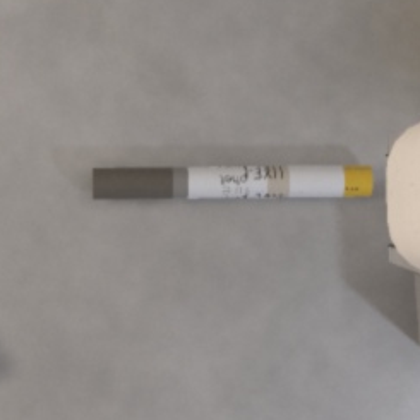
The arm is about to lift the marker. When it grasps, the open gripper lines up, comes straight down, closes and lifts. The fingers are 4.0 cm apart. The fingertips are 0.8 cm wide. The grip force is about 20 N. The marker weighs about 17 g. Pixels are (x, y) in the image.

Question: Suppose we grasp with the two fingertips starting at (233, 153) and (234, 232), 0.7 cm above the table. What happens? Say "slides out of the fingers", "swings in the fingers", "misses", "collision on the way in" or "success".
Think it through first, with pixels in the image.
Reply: Way in: clear.
The fingers overlap it by 0.9 cm from their tips.
Width at the pads: 1.5 cm
Once gripped, the pads press on it head-on.
Weight: about 17 g
Center of mass: (230, 182), 0.2 cm horizontally from the middle of where it's gripped
The pads can hold that.
Answer: success
